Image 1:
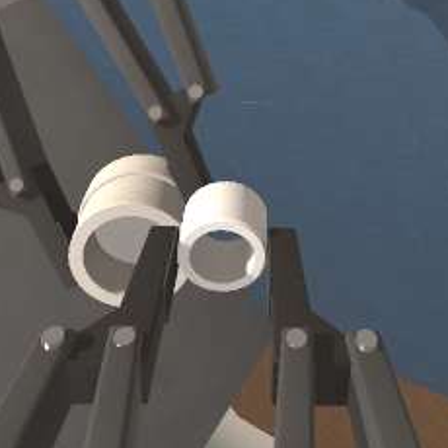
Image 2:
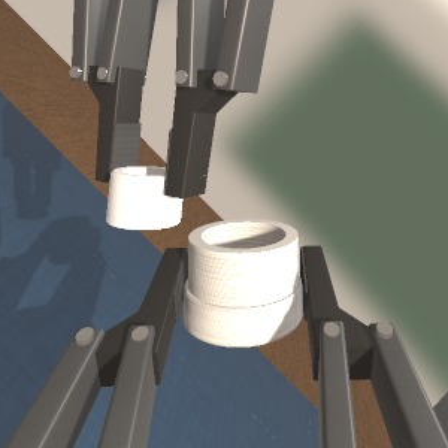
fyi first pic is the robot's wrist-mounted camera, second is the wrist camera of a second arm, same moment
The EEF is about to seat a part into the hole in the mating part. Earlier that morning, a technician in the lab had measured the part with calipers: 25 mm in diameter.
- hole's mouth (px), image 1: (131, 257)
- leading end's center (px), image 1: (225, 216)
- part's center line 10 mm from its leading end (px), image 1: (223, 239)
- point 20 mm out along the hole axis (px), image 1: (119, 305)
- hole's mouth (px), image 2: (243, 234)
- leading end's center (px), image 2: (144, 219)
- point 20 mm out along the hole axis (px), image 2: (244, 177)
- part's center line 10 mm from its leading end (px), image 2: (147, 191)
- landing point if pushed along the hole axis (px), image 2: (144, 236)
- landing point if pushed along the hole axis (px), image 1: (226, 205)

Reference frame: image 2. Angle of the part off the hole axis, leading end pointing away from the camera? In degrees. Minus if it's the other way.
0

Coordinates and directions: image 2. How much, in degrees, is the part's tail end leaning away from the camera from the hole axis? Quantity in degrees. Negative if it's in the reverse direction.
0

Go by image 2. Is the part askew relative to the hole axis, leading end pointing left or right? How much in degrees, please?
5° left

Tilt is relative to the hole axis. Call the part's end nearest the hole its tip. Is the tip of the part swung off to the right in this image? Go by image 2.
No.

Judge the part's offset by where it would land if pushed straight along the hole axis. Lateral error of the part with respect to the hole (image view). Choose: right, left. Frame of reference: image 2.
Left

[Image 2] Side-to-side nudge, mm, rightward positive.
34.7 mm
